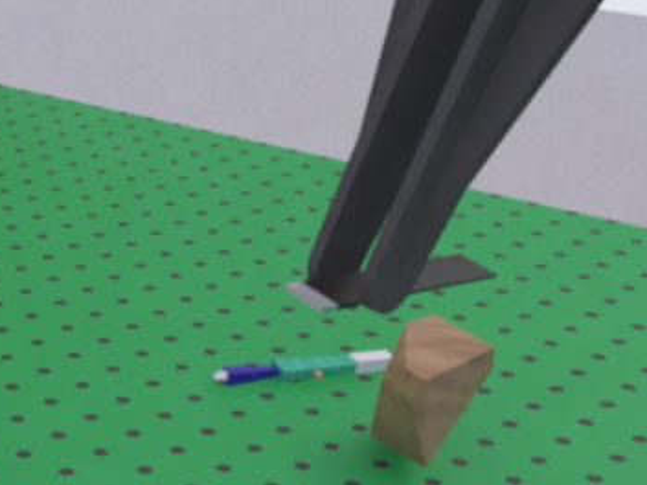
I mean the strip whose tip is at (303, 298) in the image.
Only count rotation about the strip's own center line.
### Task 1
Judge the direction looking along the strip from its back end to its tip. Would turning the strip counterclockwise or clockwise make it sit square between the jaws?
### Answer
clockwise
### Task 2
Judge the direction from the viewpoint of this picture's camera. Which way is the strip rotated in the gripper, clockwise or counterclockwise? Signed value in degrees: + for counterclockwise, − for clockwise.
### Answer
-9.4
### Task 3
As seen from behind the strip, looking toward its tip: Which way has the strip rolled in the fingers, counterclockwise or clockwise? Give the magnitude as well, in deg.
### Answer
9.4° counterclockwise
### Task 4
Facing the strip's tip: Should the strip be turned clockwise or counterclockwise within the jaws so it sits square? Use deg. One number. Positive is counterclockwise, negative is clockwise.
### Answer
9.4
